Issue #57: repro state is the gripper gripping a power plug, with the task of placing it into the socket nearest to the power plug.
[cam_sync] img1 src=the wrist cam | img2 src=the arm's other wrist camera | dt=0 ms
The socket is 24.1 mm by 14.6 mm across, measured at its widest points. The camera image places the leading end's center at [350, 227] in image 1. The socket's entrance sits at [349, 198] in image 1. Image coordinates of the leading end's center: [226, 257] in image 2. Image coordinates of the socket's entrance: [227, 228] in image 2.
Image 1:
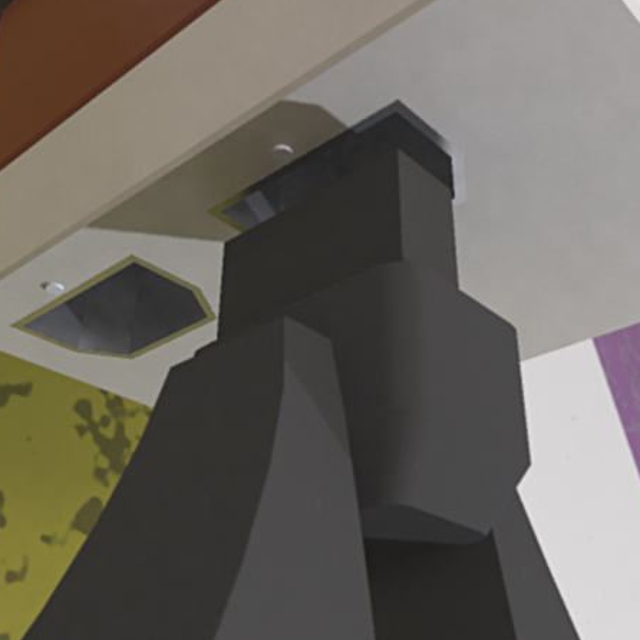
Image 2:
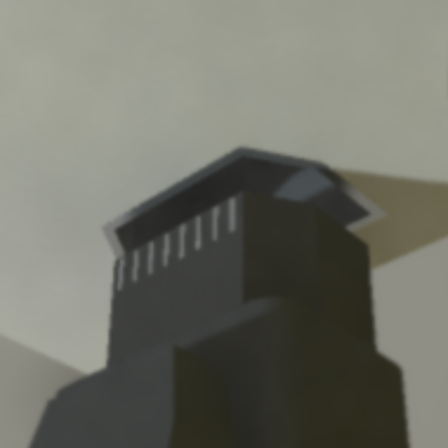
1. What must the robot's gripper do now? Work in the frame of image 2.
It's lined up and straight, so guide it straight in.
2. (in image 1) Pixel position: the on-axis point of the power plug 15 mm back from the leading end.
[351, 357]
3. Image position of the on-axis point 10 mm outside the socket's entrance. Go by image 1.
[349, 279]
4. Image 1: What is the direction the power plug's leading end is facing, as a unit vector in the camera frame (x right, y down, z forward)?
[0.00, -0.87, 0.50]
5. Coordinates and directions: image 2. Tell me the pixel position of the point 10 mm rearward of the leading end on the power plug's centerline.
[225, 348]
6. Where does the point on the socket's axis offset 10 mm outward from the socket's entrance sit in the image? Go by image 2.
[226, 316]
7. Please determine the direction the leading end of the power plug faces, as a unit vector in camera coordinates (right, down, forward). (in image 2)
[0.00, -0.87, 0.50]
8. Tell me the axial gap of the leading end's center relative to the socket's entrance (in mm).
4
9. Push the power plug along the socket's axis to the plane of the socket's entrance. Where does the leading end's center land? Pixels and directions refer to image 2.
[226, 227]
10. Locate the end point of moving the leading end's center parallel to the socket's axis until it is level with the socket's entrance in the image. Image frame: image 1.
[350, 199]
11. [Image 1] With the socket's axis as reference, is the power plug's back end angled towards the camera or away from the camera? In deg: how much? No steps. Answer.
0.0 deg
